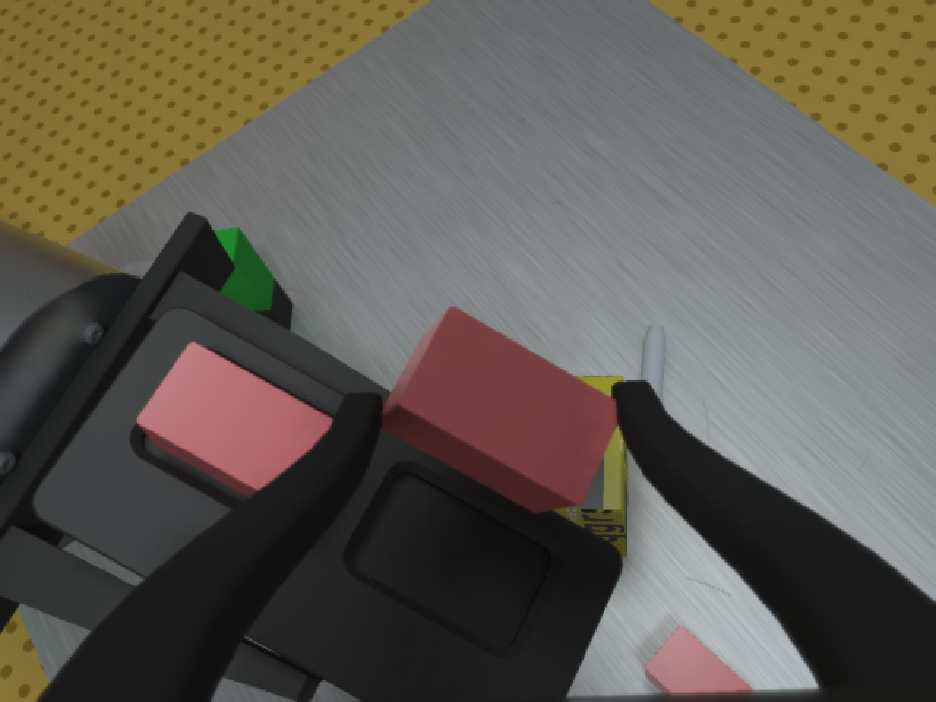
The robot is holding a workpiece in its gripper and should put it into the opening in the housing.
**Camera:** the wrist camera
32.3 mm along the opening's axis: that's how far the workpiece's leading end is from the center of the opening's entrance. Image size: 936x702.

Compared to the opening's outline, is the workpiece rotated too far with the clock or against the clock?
against
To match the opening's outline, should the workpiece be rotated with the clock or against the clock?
with
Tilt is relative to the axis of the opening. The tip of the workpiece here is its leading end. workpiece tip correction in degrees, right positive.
7
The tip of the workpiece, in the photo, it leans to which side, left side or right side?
left
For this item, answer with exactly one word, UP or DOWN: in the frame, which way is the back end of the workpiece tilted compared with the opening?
DOWN
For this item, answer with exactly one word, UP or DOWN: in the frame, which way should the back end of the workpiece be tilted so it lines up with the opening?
UP
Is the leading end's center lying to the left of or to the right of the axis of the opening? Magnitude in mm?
0.3 mm left
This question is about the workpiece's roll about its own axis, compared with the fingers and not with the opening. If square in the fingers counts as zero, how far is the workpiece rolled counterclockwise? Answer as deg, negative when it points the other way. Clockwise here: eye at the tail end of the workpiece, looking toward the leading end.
-29
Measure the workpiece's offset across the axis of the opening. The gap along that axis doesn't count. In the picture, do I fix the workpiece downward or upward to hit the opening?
Fix it downward in the picture.
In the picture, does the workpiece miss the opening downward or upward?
It misses upward in the picture.
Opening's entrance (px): [455, 557]
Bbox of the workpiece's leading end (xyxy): [374, 334, 579, 515]
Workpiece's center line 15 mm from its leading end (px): [505, 410]
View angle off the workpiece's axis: 19 deg
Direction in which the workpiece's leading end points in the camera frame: [-0.27, 0.23, 0.93]
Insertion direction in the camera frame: [-0.16, 0.31, 0.94]
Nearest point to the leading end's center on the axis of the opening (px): [482, 540]
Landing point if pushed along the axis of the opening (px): [454, 458]
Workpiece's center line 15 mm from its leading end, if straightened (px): [495, 403]
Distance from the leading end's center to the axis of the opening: 20.8 mm
